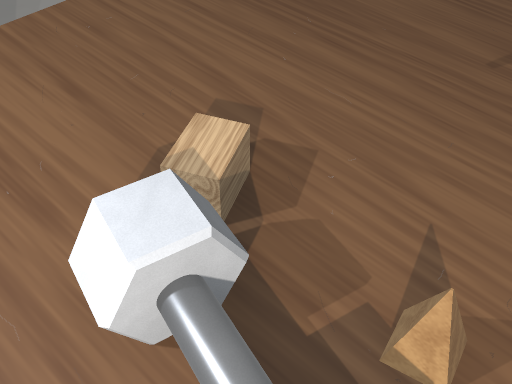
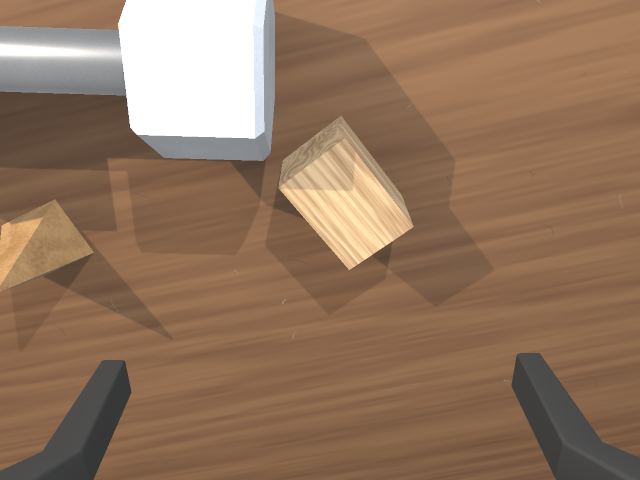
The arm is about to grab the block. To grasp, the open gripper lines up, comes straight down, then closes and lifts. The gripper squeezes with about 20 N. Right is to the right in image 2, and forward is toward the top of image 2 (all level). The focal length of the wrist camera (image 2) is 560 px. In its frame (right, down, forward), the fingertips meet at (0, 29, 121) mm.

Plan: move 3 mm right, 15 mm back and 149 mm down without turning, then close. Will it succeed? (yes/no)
yes

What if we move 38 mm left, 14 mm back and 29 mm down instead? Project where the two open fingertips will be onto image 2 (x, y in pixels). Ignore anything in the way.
(26, 349) and (331, 344)

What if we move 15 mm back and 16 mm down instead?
(156, 382) and (484, 377)

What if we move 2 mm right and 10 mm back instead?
(144, 413) and (516, 406)

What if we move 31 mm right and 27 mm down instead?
(280, 307) and (600, 301)
